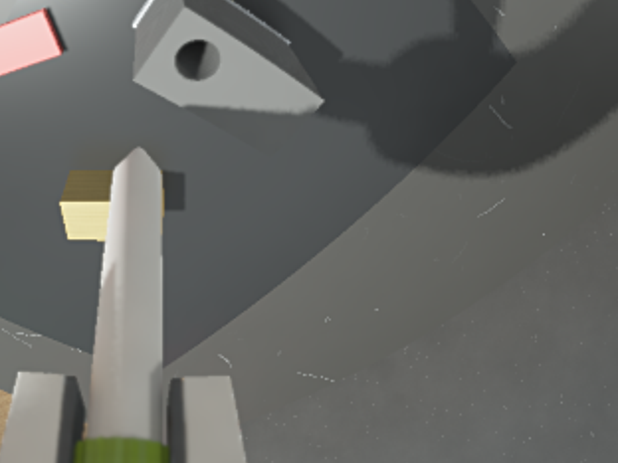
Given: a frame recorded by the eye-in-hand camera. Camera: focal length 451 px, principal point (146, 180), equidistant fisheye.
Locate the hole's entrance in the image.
(198, 61)
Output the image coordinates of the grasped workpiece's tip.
(138, 151)
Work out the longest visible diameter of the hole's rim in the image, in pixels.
46 px
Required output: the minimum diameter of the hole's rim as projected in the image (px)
41 px
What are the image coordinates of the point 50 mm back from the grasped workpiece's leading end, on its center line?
(132, 272)
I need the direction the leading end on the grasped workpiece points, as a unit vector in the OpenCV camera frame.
[0.02, -0.63, 0.78]
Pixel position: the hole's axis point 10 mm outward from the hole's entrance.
(201, 74)
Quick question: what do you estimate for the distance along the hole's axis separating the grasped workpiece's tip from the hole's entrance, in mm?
21 mm
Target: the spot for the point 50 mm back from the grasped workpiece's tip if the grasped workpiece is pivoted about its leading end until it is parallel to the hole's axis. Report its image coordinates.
(136, 274)
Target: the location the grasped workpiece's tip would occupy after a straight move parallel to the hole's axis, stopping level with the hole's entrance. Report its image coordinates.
(139, 117)
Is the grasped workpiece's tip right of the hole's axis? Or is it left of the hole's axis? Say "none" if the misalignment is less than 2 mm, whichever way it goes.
left
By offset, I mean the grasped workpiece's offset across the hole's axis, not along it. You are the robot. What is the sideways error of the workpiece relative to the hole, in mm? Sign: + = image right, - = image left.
-22 mm
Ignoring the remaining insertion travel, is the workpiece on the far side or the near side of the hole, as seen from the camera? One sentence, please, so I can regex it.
It is on the far side.
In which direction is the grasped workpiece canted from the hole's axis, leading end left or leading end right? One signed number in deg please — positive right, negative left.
1
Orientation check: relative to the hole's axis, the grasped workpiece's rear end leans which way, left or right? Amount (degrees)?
left, 1°
